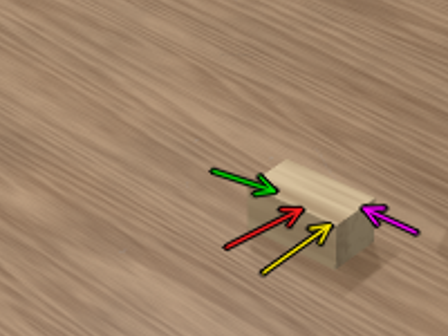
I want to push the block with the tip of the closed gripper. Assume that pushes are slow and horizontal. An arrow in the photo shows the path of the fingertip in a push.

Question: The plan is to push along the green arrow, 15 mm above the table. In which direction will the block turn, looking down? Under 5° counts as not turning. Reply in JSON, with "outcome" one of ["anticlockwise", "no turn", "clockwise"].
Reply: {"outcome": "no turn"}
